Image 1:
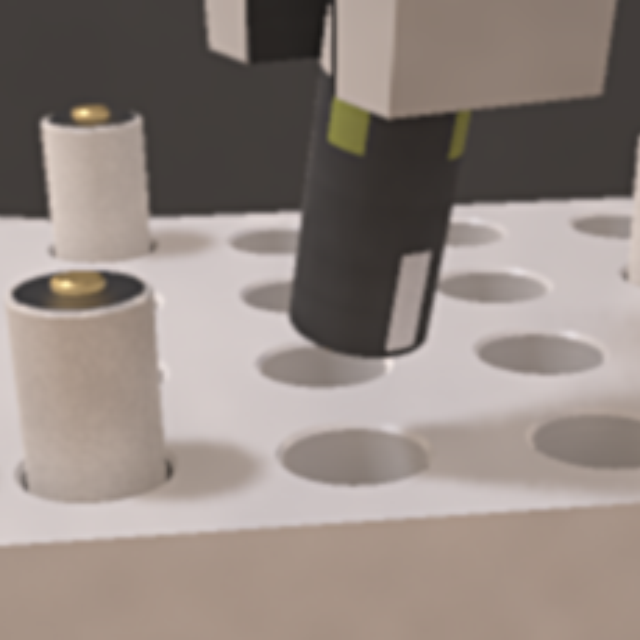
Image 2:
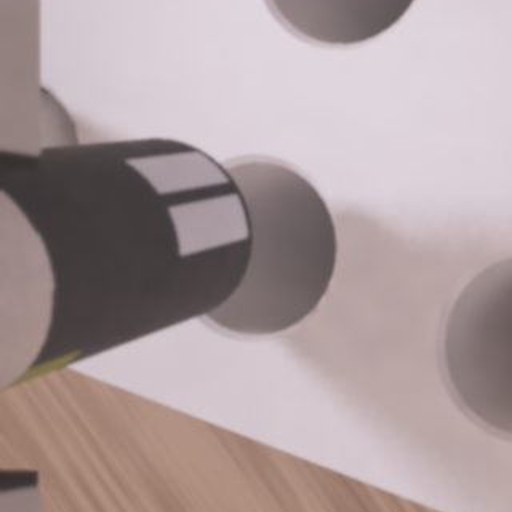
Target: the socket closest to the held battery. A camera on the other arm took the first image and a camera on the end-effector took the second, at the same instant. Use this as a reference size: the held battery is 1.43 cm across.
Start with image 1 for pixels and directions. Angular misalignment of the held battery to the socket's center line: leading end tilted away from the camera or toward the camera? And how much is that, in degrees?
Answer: away, 8°
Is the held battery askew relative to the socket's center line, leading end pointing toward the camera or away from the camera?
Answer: away
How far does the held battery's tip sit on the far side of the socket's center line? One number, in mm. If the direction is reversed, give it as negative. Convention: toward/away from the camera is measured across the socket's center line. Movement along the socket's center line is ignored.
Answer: 0.9
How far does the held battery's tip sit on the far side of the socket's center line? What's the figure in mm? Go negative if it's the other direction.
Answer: 0.9
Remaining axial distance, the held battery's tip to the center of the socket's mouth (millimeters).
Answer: 13.4 mm
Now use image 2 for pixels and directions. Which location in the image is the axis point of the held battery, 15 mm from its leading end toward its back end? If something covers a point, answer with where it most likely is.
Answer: (49, 256)
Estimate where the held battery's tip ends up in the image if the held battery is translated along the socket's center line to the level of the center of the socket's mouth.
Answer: (259, 240)
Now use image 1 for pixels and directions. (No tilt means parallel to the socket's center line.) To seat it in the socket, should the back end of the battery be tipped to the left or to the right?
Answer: left
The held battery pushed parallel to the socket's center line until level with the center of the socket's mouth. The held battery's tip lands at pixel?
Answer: (357, 448)
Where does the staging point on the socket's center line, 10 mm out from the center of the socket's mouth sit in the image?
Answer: (355, 362)
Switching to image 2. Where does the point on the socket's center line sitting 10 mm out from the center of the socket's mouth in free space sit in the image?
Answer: (186, 241)
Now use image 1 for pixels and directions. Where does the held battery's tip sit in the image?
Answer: (357, 326)
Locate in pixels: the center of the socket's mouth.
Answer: (355, 452)
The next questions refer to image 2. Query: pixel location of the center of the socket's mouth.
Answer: (252, 248)
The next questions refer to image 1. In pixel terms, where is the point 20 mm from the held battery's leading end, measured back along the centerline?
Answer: (389, 133)
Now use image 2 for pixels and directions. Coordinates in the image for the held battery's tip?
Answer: (167, 229)
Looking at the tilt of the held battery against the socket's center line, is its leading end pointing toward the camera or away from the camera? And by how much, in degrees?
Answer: away, 5°
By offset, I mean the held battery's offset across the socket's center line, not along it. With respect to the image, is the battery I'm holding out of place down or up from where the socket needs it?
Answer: up
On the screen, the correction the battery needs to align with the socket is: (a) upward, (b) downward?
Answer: (b) downward
